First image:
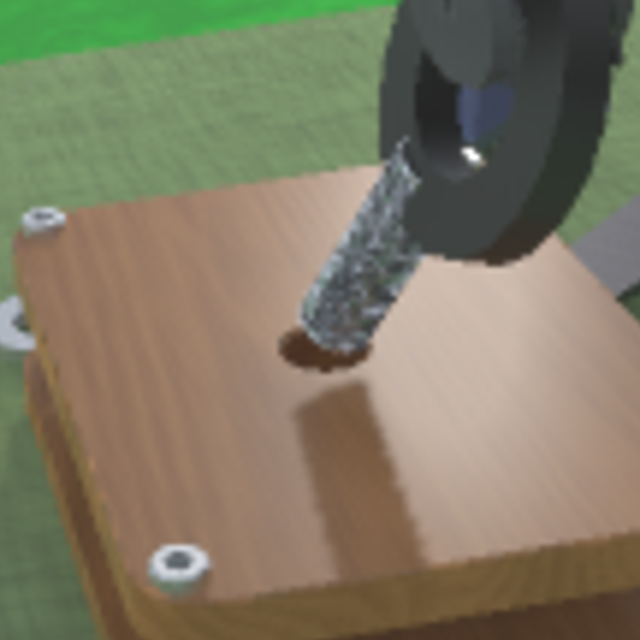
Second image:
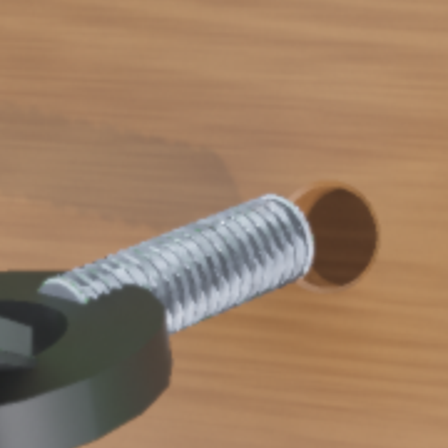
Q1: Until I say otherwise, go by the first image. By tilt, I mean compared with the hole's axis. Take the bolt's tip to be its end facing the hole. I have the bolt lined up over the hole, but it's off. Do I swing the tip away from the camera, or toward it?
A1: Toward the camera.
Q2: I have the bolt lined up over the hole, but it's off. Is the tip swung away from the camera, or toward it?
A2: Away from the camera.
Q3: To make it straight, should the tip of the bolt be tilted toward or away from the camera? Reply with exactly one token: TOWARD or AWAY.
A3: TOWARD
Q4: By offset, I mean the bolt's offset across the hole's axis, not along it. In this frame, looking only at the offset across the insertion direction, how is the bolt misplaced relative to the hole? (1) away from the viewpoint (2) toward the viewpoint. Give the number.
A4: 2
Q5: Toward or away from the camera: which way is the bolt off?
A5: Toward the camera
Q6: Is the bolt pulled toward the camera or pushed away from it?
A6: pulled
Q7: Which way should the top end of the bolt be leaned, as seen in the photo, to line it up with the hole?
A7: Left
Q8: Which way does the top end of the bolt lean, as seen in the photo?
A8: Right
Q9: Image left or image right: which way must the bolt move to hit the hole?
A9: Image left
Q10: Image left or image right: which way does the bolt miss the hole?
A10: Image right
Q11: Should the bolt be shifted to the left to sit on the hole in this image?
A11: Yes
